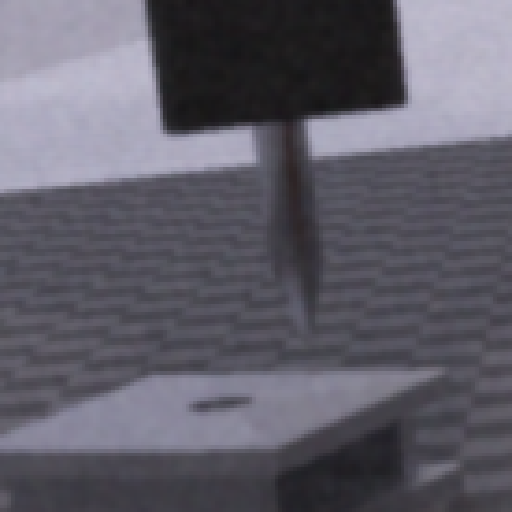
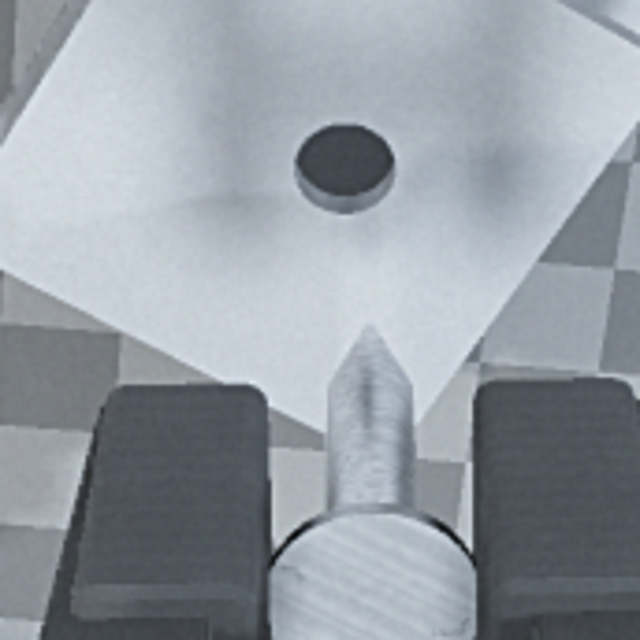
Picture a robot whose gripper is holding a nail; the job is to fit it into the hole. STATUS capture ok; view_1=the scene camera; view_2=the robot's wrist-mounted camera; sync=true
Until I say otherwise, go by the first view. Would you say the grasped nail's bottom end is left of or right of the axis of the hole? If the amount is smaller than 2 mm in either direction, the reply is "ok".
Right
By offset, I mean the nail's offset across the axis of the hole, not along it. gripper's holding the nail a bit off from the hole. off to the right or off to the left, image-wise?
to the right
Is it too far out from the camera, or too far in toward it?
Too far out from the camera, 1.3 mm.
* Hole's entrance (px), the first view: (220, 403)
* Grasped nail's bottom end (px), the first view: (307, 343)
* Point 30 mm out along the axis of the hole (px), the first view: (177, 88)
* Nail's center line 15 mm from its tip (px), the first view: (287, 186)
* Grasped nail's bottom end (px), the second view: (369, 328)
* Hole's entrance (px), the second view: (345, 169)
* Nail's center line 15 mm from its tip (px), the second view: (371, 465)
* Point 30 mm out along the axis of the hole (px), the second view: (343, 435)
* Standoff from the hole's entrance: 4.5 mm
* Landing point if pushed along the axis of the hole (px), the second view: (369, 292)
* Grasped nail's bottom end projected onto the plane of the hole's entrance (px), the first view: (313, 388)
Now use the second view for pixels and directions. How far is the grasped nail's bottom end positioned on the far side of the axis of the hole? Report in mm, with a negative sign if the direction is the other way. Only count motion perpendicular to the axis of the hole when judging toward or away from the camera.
8.9
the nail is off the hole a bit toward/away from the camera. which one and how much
away, 8.9 mm
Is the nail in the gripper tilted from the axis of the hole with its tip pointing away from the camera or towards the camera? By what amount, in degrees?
0 deg
